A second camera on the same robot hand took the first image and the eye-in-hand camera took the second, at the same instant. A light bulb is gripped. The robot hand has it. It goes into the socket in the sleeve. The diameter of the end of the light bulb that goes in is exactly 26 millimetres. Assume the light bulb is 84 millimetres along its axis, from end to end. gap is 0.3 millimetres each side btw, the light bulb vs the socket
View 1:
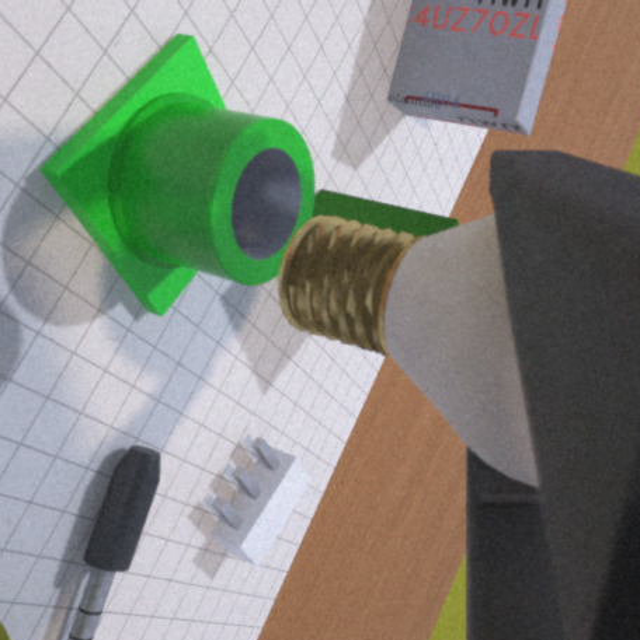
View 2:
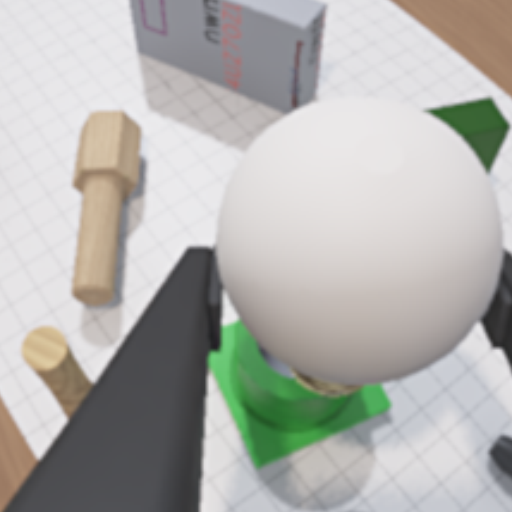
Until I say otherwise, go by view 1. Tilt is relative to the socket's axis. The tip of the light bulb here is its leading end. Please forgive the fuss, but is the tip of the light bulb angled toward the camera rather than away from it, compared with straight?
No
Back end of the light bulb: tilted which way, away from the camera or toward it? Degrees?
Toward the camera, 2.3°
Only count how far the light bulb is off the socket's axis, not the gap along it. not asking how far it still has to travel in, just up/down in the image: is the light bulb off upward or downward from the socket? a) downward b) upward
a
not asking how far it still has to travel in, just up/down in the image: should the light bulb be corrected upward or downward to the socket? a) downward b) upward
b
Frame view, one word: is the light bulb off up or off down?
down
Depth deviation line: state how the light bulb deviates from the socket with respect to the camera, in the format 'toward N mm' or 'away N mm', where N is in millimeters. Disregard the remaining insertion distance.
toward 8.4 mm
